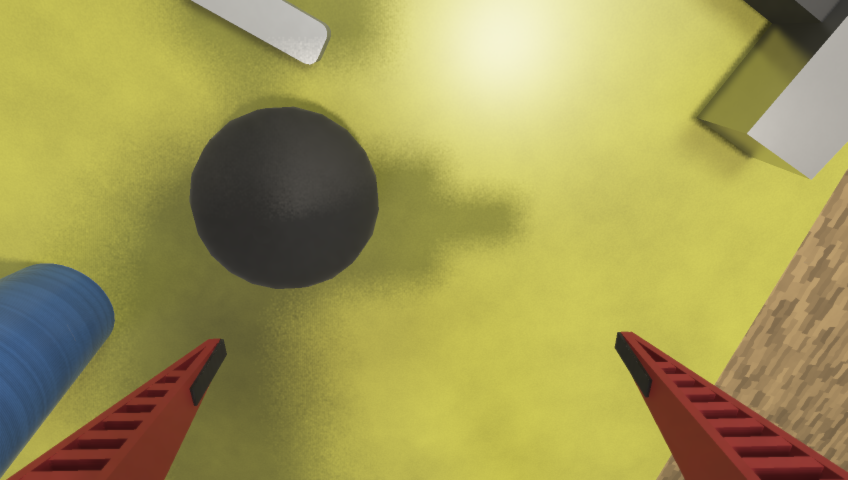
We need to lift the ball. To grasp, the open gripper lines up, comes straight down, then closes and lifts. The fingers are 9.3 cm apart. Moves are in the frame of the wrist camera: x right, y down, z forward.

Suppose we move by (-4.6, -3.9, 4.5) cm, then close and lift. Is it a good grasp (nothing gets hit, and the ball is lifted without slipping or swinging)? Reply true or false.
true
